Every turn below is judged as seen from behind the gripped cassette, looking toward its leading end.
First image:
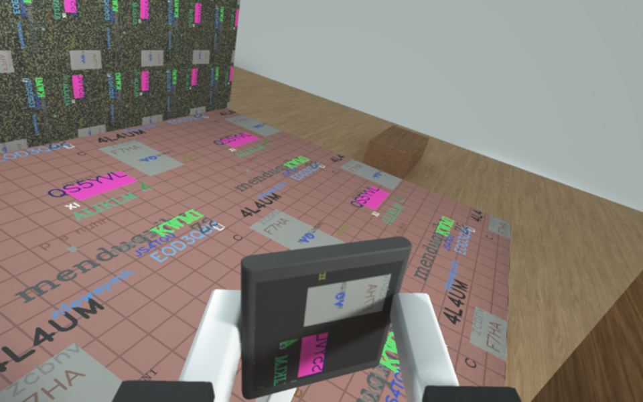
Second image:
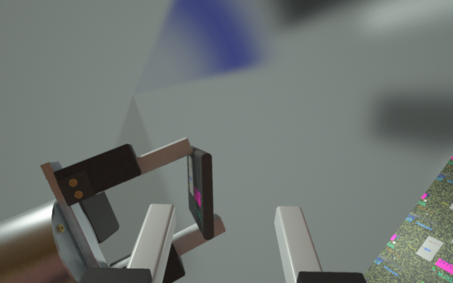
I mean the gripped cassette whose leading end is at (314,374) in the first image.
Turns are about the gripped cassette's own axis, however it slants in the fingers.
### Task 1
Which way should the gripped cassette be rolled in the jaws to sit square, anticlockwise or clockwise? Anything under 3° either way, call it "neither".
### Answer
Clockwise
